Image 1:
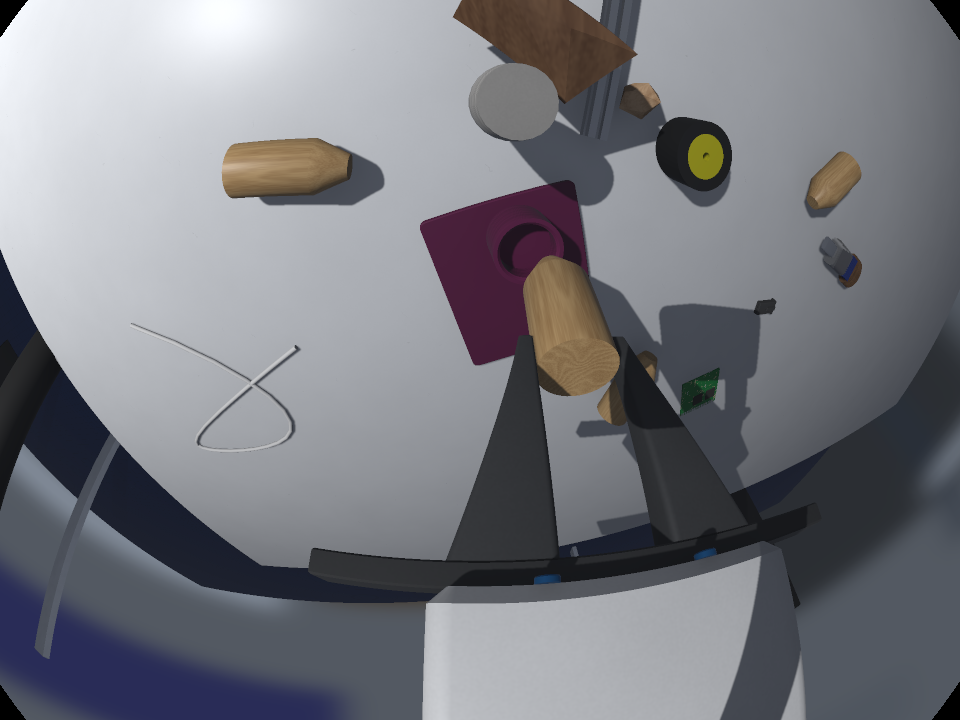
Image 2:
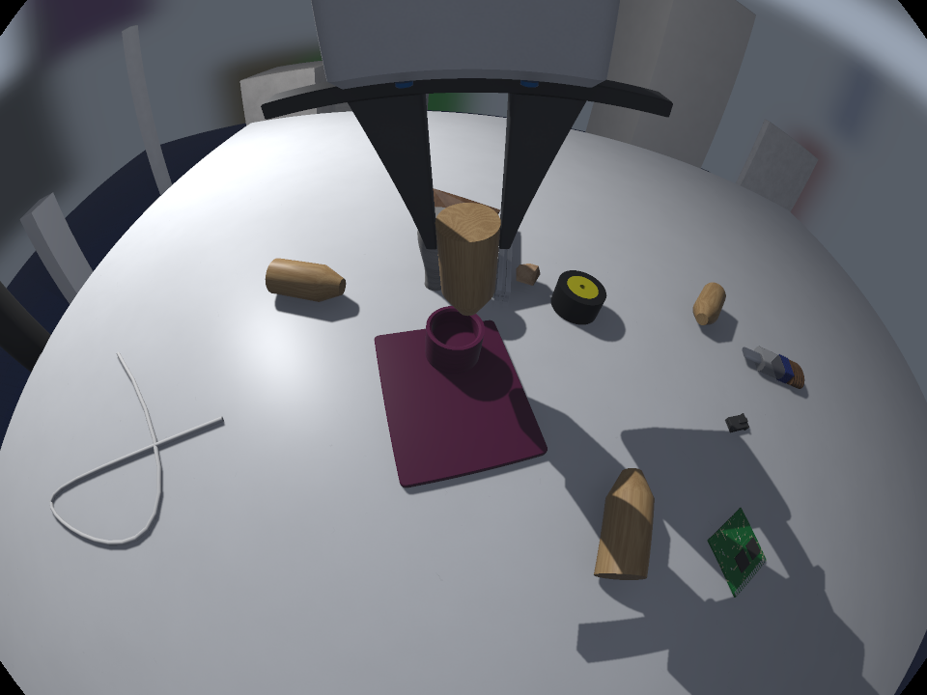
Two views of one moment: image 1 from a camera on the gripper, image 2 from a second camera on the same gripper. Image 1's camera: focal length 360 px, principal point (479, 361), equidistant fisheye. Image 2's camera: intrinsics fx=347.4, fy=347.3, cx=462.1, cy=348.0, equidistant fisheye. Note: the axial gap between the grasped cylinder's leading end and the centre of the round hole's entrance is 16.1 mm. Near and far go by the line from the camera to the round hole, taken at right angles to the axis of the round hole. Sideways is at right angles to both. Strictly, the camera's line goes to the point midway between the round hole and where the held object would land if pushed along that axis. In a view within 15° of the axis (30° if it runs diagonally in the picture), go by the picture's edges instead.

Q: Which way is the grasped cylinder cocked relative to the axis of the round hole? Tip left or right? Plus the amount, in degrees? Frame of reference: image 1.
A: Right, 10 degrees
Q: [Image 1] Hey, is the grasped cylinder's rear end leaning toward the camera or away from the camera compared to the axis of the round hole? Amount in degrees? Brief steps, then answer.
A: If it were straight, the grasped cylinder would be seen about 31° from end-on
It's seen about 34° from end-on
Its rear end leans 34 - 31 = 3° away from the camera, so its tip points toward the camera
Final answer: Away, 3 degrees
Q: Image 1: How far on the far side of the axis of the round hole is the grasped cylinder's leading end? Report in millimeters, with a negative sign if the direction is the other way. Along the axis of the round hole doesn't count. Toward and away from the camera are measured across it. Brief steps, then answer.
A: Image 1: tip at (550, 267), round hole at (529, 252)
Image 2: tip at (468, 306), round hole at (455, 326)
Let g be the gap along the axis, d the offset away from image 1's camera, and s the offset to the right in image 1
s ≈ 4.2 mm
In image 1 it looks 9.8 mm out along the axis: 0.45 g + 0.89 d - 0.03 s = 9.8
In image 2 it looks 11.1 mm out along the axis: 0.67 g - 0.57 d + 0.47 s = 11.1
Solving: g = 16.2 mm, d = 3.0 mm
Final answer: 3.0
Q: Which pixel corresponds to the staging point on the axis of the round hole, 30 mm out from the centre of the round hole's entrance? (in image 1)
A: (548, 283)
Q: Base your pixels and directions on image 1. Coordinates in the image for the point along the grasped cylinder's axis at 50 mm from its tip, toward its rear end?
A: (574, 355)
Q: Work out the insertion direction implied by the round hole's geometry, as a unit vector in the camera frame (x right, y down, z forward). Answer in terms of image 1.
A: [-0.12, -0.63, 0.76]
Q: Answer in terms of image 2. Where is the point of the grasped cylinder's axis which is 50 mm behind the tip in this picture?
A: (468, 232)
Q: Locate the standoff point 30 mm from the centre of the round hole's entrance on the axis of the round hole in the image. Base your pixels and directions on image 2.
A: (461, 286)
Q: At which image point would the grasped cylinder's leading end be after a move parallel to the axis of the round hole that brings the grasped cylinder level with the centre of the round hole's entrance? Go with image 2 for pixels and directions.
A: (464, 327)
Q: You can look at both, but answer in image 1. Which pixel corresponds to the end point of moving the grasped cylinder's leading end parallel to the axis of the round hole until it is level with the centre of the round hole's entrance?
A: (540, 252)
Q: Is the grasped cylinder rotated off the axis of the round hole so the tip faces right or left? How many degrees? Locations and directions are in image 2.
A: Right, 6 degrees
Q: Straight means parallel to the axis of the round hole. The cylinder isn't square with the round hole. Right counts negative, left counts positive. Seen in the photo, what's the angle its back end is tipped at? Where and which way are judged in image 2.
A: 6°
